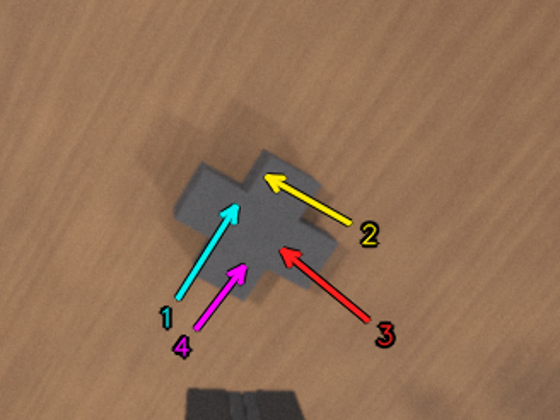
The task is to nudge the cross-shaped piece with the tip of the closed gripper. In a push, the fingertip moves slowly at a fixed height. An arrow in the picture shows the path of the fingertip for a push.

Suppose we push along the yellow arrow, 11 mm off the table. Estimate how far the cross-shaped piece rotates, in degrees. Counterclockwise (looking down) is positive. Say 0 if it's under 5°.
35
